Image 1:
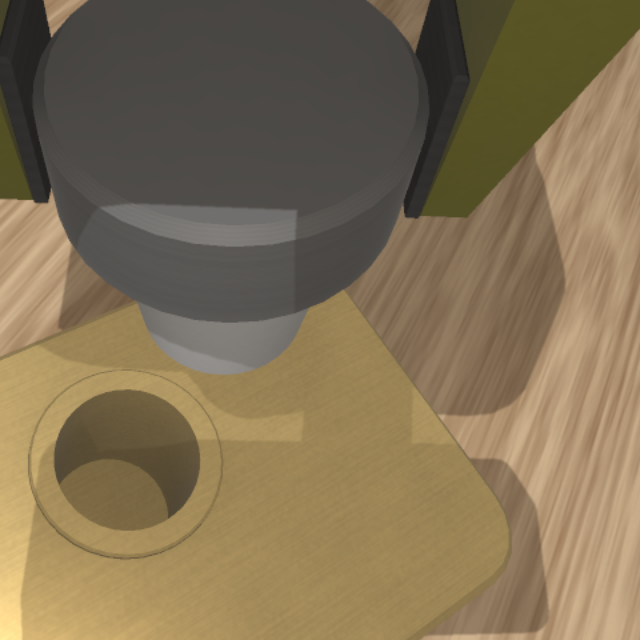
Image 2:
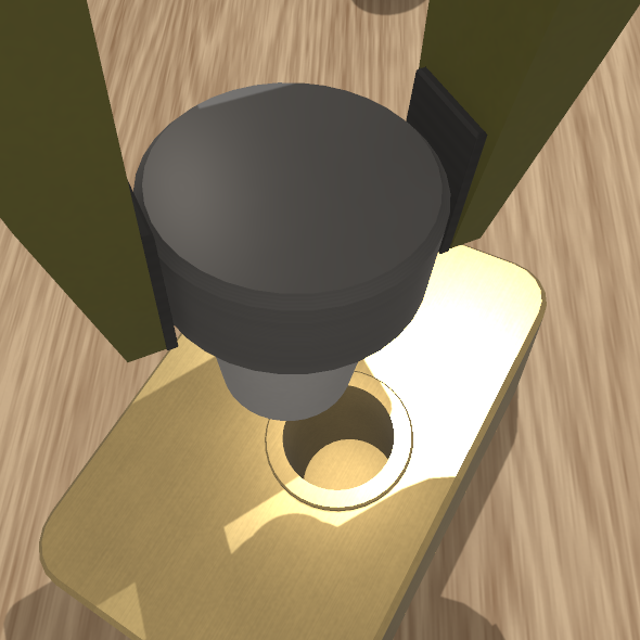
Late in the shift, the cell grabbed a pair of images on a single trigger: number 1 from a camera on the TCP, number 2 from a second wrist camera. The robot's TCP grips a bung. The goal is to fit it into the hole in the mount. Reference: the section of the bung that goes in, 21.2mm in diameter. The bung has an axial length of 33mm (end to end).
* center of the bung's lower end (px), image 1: (223, 301)
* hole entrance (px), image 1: (128, 456)
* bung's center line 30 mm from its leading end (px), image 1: (231, 103)
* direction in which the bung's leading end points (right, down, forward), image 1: [-0.02, 0.53, 0.85]
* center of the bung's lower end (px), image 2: (286, 362)
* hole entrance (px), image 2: (337, 435)
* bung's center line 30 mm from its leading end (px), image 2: (292, 199)
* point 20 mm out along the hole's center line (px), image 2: (327, 393)
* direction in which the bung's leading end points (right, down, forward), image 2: [-0.02, 0.53, 0.85]
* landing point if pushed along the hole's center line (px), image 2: (320, 461)
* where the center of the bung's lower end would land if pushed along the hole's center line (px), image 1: (165, 440)

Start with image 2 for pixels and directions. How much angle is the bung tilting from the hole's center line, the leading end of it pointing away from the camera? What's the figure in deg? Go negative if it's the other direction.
-2.5

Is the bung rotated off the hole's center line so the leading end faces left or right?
left

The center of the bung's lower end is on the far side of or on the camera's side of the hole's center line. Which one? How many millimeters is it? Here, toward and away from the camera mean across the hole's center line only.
camera's side, 4 mm

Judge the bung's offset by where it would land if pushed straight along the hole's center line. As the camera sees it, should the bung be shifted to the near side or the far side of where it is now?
the far side
